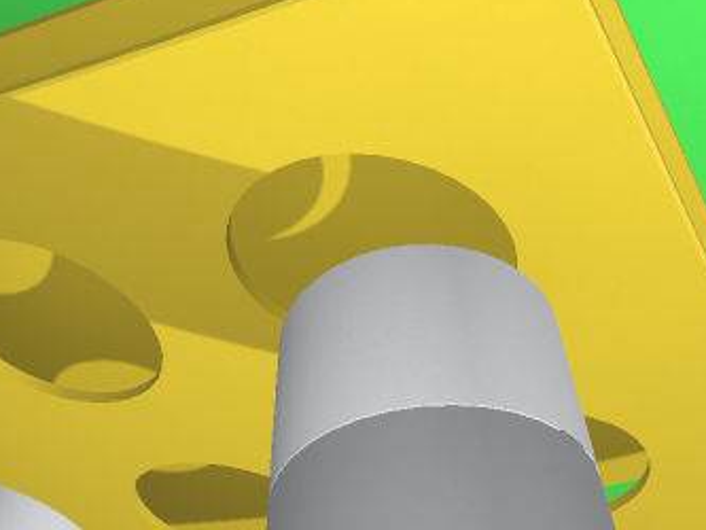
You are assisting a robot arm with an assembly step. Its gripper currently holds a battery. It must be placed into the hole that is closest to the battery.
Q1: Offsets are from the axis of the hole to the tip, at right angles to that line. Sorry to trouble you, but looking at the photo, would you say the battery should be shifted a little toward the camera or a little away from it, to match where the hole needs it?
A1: toward
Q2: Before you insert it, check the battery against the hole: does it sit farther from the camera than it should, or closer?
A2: Farther
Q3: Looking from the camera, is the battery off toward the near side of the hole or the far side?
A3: Far side
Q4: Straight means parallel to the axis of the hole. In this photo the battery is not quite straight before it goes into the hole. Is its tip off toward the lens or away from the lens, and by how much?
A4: Away from the lens, 10°
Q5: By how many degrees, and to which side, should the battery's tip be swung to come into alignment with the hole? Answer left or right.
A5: 7 degrees, right
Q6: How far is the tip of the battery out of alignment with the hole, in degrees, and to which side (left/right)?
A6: 7 degrees, left
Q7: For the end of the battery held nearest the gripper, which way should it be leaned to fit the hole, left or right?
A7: left
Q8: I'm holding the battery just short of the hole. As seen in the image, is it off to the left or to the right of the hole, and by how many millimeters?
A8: To the right, 6 mm
